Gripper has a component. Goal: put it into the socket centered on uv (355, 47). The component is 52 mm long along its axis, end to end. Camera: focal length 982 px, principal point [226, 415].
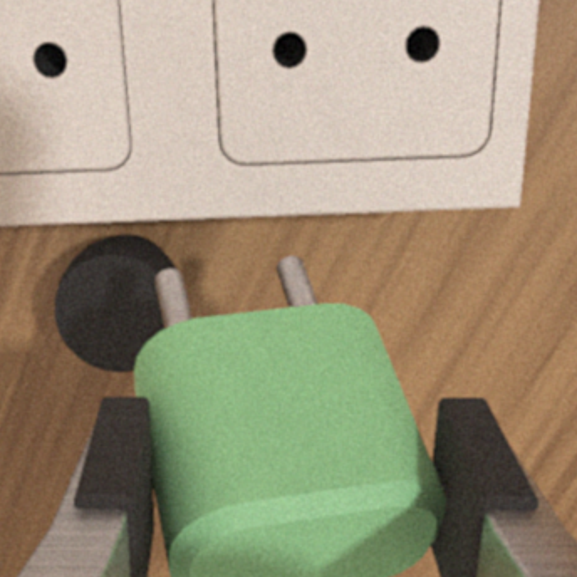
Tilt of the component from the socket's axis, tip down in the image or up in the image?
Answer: up
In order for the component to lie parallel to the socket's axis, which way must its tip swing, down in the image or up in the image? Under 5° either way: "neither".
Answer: down
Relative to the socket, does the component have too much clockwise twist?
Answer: Yes.
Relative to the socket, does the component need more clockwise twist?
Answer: No.
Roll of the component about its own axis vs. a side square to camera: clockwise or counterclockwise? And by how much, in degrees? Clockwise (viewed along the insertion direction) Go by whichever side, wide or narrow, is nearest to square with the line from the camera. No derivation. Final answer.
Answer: 14° clockwise
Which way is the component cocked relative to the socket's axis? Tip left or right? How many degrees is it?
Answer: 12° left
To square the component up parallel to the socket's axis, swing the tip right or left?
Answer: right
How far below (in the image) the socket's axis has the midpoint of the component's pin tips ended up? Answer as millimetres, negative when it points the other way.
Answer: 32.0
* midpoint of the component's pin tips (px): [229, 271]
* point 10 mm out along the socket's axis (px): [363, 56]
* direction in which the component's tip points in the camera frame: [-0.20, -0.76, 0.62]
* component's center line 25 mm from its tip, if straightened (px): [226, 332]
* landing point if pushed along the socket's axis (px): [229, 261]
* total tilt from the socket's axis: 27°
